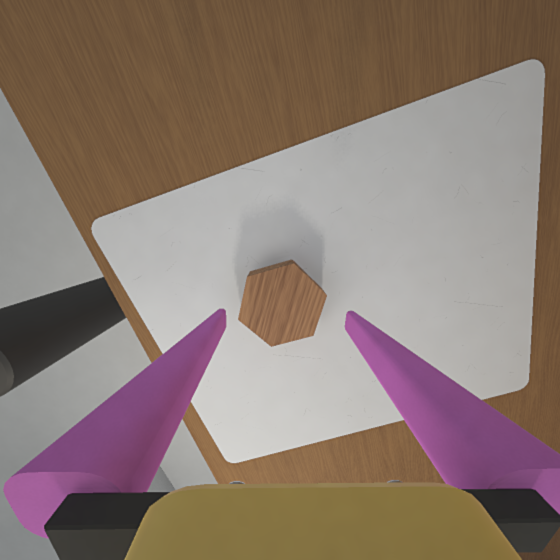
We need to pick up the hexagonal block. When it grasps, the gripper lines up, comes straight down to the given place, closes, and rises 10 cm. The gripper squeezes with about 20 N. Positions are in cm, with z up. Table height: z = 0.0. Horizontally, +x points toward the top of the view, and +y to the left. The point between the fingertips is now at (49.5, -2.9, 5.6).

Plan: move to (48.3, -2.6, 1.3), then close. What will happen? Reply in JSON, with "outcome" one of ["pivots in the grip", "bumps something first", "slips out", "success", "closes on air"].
{"outcome": "success"}
